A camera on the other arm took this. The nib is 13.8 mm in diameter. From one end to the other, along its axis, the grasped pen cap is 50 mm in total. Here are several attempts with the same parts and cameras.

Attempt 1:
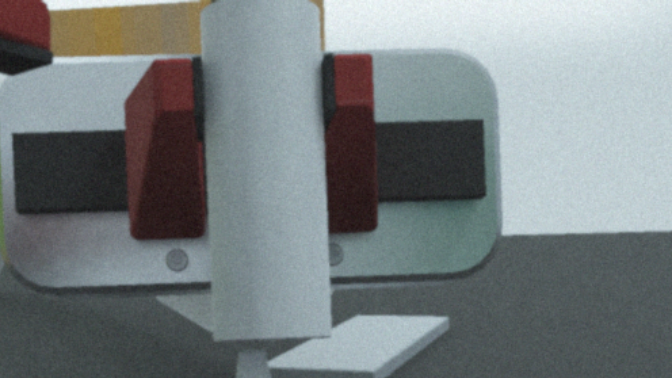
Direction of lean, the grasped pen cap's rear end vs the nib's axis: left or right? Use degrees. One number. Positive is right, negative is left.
0
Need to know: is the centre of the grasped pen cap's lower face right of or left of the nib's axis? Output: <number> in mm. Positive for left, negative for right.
-3.2
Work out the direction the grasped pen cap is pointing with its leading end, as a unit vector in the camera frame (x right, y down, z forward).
[0.04, 1.00, 0.02]

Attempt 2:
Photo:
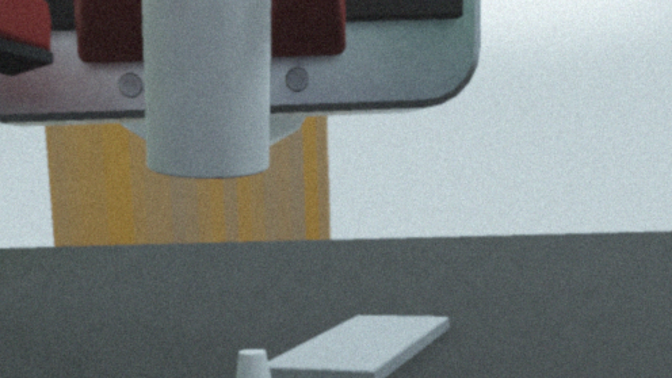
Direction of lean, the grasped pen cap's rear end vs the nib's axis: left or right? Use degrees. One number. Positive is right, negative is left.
3
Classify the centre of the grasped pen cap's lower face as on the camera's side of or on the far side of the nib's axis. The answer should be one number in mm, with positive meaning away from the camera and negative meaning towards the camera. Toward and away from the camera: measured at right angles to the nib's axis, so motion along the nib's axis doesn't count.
1.2
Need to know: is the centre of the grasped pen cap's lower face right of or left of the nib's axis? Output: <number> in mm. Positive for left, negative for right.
5.4
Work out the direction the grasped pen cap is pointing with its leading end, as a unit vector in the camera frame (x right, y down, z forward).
[-0.02, 0.93, 0.37]

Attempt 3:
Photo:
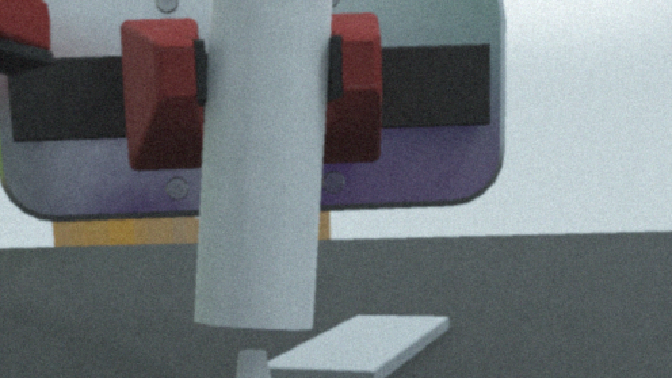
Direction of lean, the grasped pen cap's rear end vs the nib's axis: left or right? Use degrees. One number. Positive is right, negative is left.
6
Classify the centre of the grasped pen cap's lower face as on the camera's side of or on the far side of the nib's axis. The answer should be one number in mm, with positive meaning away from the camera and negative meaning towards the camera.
0.3
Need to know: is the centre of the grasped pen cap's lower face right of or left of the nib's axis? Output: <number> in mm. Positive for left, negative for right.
-0.3
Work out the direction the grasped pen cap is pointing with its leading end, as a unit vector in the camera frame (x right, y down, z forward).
[-0.06, 0.99, 0.10]

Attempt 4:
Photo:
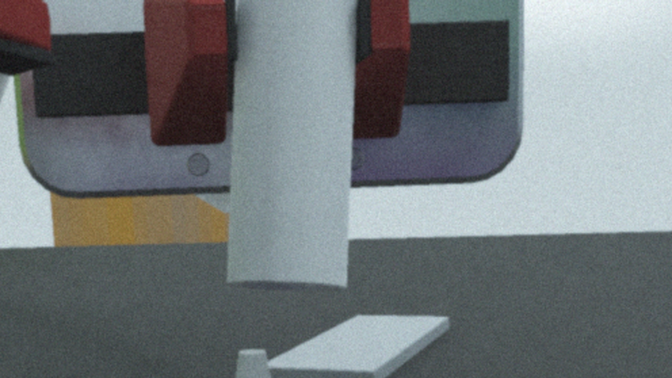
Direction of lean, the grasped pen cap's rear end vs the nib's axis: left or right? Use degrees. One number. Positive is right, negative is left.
4
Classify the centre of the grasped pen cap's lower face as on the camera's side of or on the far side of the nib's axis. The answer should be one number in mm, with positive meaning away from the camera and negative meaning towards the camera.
-0.2
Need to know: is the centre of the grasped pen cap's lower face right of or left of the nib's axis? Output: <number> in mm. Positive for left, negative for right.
-5.6
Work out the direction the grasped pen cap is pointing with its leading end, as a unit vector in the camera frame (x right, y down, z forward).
[-0.04, 1.00, 0.01]

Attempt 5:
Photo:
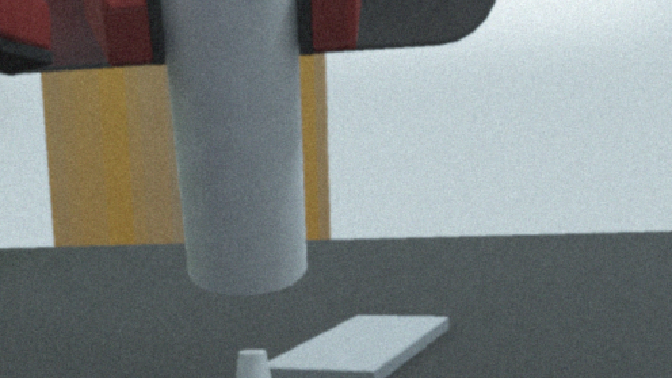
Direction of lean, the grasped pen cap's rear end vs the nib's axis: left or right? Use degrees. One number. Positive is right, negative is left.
-1
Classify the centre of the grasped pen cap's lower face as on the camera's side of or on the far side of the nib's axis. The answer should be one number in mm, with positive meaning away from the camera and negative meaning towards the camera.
1.6
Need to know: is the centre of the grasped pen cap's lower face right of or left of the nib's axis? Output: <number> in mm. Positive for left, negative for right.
0.2
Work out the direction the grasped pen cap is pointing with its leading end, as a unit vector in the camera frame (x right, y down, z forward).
[0.05, 0.85, 0.53]

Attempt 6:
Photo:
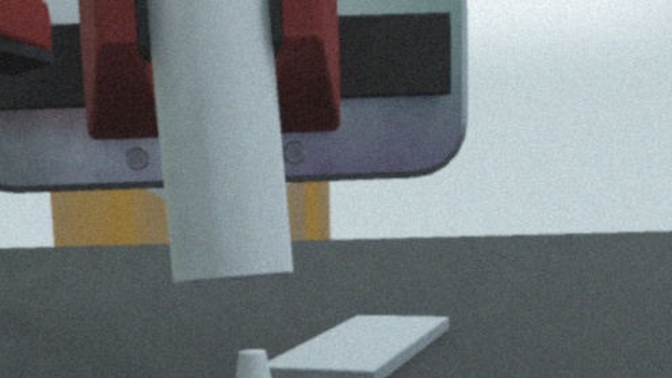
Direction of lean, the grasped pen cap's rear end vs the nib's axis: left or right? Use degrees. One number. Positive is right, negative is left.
-3
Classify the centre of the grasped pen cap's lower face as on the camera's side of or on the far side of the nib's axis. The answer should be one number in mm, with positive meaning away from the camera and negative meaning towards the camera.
-0.5
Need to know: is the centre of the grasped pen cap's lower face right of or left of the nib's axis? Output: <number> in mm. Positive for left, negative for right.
2.3
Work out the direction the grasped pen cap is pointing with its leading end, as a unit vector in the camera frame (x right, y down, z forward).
[0.09, 0.99, 0.07]

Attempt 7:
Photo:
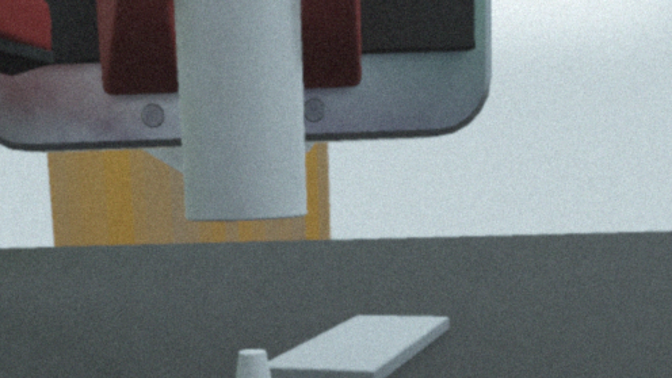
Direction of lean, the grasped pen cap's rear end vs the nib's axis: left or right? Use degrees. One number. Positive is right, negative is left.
0
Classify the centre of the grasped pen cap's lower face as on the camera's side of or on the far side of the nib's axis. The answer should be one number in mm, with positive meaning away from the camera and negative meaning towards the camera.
0.0
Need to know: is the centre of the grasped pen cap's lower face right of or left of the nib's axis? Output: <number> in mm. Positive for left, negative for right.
0.0
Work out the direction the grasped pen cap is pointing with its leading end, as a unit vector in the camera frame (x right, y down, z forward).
[0.04, 0.98, 0.19]

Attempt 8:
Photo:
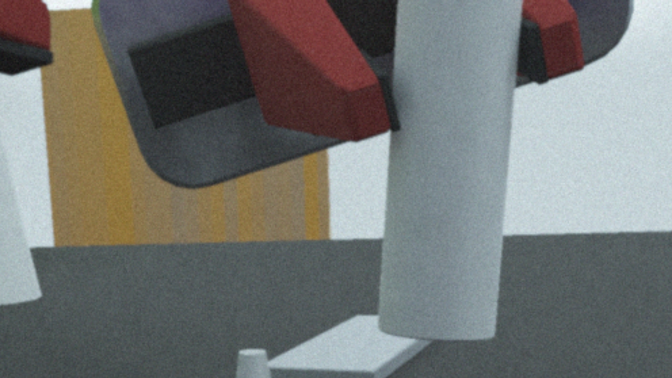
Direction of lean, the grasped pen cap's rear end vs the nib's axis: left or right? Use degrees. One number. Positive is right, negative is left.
5
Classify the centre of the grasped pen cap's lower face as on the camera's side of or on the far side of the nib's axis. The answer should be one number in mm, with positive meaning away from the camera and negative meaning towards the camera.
4.8
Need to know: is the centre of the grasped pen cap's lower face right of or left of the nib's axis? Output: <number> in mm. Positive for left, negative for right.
-28.4
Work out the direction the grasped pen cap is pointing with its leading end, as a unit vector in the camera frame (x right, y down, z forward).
[-0.05, 0.98, 0.18]
